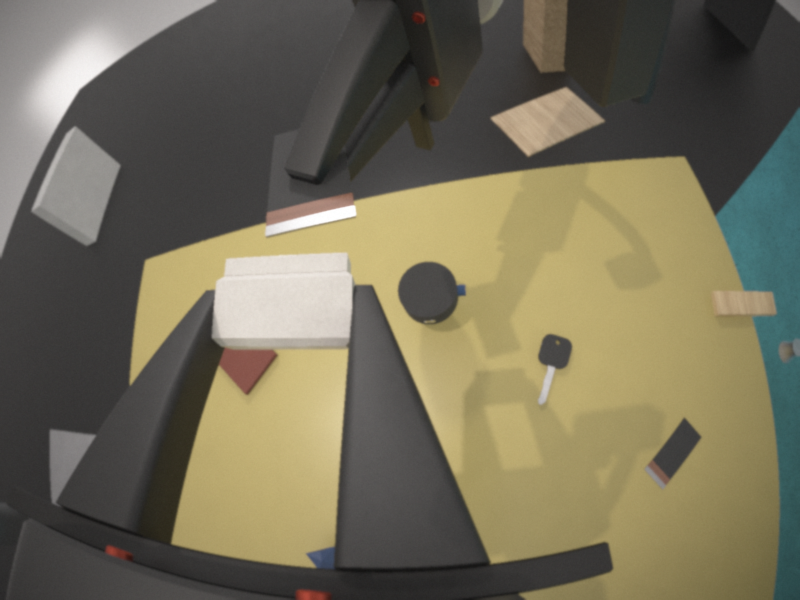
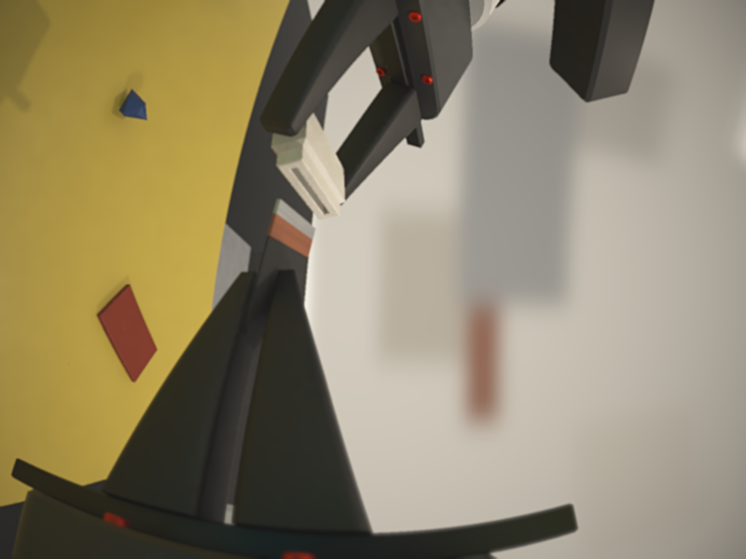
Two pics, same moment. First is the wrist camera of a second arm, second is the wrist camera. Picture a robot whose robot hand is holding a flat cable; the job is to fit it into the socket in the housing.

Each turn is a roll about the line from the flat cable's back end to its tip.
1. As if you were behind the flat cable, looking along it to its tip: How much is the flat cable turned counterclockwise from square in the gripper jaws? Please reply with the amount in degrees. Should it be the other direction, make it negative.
11
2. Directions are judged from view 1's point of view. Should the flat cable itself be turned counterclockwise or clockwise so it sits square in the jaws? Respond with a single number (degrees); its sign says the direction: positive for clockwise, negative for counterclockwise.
-11
